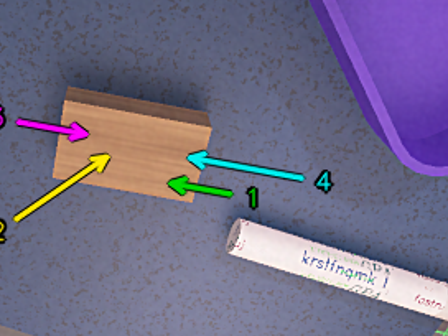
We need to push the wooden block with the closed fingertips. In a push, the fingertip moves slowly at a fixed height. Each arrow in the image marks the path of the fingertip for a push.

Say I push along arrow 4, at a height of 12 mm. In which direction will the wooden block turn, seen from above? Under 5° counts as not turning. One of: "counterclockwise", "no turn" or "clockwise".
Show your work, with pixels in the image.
The push goes from (301, 178) to (190, 157).
In the image, it goes mostly left.
The center of mass is at (130, 144).
The push's line passes through the center of mass.
Pushing left, through the center of mass, slides it with almost no turn.
Answer: no turn
